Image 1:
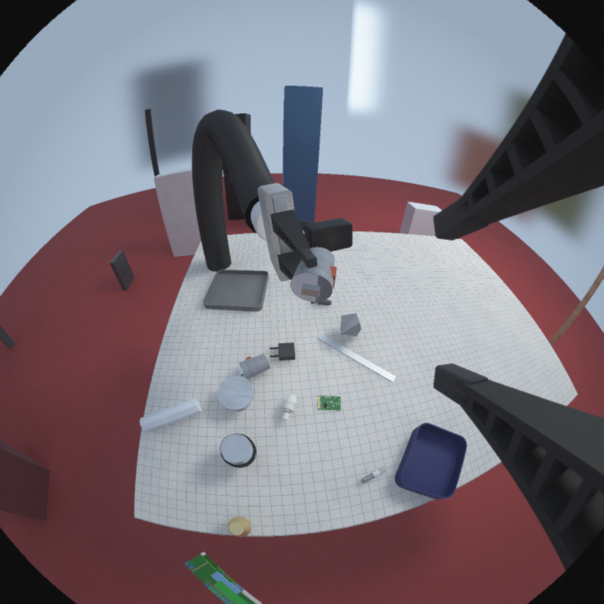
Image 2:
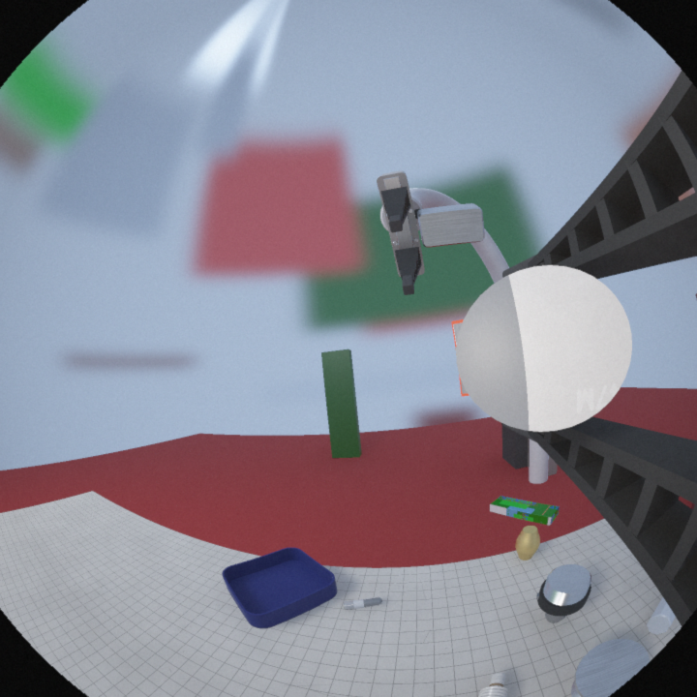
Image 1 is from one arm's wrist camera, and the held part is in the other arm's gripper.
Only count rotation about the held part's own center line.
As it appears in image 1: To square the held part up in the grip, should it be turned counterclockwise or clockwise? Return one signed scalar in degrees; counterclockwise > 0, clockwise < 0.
8
